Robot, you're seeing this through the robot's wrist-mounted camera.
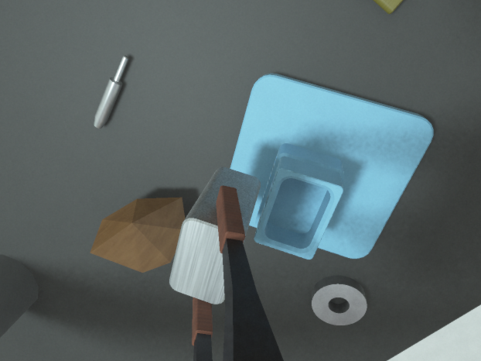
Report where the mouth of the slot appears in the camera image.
(295, 216)
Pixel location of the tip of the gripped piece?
(230, 202)
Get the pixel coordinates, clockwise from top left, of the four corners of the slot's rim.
(283, 176), (334, 192), (307, 253), (261, 238)
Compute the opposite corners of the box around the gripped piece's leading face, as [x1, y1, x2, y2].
[203, 165, 261, 236]
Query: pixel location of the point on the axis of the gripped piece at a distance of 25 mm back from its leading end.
(221, 224)
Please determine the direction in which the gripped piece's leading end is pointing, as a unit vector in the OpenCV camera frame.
[0.23, -0.44, 0.87]
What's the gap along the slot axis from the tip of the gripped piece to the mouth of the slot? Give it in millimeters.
7.2 mm
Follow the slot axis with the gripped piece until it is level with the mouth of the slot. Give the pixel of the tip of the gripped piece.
(233, 197)
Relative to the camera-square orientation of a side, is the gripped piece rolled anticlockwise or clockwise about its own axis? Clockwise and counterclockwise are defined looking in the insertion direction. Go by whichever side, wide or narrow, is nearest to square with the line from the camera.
anticlockwise
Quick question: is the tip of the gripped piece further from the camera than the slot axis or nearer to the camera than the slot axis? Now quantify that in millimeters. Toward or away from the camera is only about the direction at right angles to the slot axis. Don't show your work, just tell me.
2.4 mm nearer
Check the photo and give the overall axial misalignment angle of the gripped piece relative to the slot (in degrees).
0
